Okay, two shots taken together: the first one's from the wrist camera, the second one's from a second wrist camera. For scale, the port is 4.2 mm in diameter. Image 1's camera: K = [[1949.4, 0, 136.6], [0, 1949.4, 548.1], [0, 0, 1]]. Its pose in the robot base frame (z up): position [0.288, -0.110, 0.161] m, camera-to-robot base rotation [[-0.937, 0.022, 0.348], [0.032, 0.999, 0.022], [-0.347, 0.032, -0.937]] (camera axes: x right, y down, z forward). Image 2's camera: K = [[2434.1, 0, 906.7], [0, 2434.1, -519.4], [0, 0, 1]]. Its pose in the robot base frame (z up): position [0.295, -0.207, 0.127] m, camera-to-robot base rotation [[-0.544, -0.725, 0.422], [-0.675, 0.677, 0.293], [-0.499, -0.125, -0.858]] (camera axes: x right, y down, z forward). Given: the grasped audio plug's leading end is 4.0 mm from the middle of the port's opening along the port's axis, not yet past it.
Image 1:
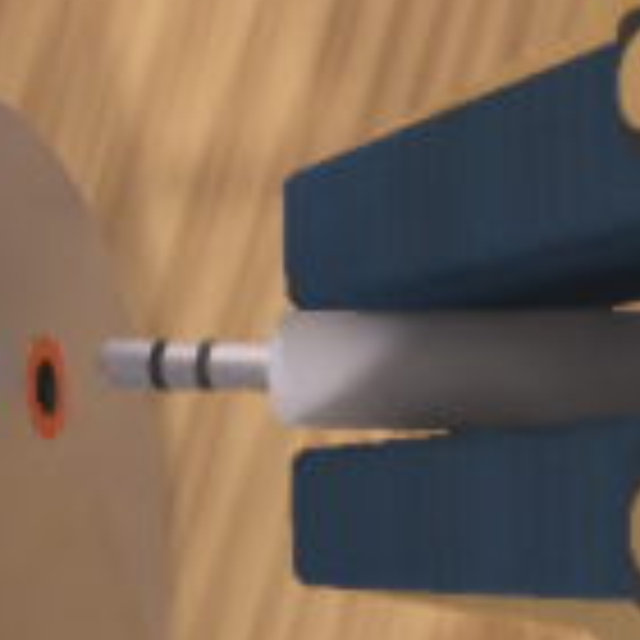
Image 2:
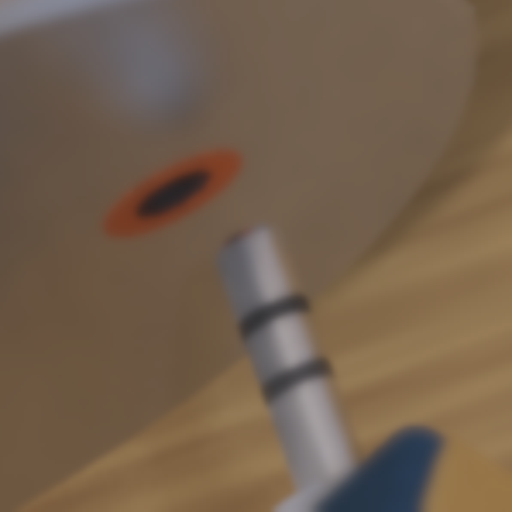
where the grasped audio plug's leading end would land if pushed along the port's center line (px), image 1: (54, 366)
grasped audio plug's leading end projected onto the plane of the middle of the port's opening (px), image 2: (212, 172)
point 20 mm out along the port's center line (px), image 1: (316, 372)
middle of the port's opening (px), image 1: (46, 387)
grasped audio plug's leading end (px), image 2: (245, 237)
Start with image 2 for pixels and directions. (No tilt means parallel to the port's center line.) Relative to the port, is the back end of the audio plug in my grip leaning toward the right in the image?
No
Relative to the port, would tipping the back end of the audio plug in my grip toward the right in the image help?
Yes
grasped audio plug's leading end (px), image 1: (105, 363)
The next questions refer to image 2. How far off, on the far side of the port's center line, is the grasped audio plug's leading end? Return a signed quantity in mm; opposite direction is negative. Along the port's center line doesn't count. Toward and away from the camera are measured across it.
0
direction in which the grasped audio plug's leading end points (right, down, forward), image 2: [-0.45, -0.76, 0.46]
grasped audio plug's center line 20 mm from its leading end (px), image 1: (373, 369)
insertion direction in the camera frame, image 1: [-0.94, 0.02, 0.35]
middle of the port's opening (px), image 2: (173, 193)
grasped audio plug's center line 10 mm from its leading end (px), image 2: (310, 418)
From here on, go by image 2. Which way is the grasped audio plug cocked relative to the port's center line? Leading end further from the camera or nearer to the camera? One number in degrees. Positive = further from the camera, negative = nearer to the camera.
0
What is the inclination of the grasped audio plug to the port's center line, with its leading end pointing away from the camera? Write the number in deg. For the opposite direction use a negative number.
0
